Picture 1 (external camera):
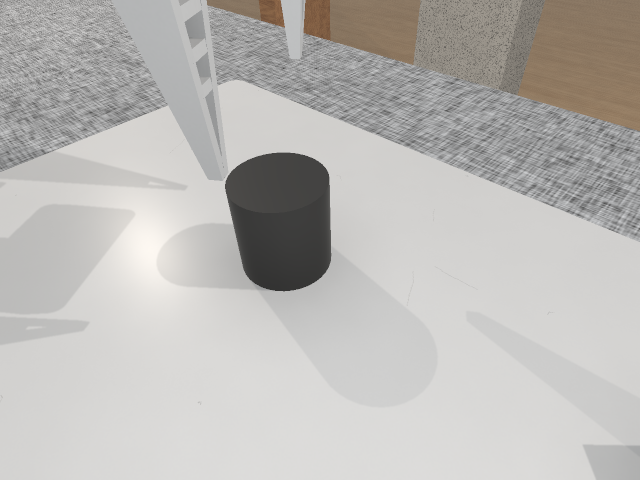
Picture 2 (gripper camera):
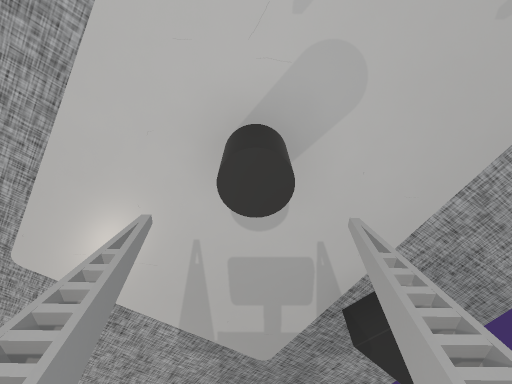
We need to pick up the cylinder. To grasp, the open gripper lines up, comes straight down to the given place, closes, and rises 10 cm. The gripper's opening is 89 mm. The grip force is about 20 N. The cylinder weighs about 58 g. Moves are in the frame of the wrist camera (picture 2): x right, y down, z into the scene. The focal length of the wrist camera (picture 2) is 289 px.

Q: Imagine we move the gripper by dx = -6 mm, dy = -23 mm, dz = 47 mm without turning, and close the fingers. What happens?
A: It's held firmly, and lifts cleanly.

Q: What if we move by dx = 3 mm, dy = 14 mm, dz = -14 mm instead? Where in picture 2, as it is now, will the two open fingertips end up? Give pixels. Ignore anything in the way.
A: [146, 255] and [366, 258]

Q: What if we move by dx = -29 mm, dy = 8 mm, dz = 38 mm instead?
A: [126, 227] and [279, 229]

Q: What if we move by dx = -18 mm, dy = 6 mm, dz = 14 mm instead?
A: [125, 228] and [303, 231]
